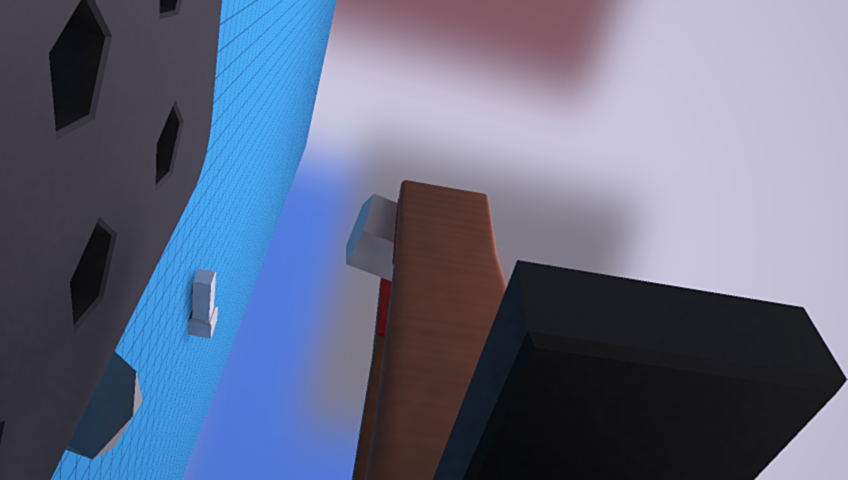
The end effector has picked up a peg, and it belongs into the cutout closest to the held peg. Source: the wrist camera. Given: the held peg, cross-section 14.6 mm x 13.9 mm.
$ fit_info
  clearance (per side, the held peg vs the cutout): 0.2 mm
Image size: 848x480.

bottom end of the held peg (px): (358, 227)
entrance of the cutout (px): (169, 146)
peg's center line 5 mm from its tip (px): (381, 236)
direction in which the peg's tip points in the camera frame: [-0.90, -0.36, -0.25]
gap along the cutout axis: 36.2 mm
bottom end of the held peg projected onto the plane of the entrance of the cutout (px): (168, 183)
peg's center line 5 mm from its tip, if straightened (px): (383, 233)

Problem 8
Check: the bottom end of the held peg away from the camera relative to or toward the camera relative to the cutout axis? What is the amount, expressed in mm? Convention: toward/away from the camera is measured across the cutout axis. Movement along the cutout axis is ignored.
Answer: 5.9 mm away

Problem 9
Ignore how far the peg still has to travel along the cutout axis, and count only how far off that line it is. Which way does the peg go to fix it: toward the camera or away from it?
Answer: Toward the camera, 5.9 mm.

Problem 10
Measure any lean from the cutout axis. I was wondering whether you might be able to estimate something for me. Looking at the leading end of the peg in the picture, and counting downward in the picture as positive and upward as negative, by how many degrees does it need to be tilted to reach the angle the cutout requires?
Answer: +8°

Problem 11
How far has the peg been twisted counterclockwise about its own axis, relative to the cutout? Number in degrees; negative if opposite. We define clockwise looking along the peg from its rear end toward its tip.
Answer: -1

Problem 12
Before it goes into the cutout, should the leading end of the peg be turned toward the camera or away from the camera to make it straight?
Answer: away

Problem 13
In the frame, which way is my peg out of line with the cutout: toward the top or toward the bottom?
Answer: bottom

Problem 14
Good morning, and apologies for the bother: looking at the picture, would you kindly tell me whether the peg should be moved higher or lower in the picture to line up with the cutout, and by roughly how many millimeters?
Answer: Higher, by 6.6 mm
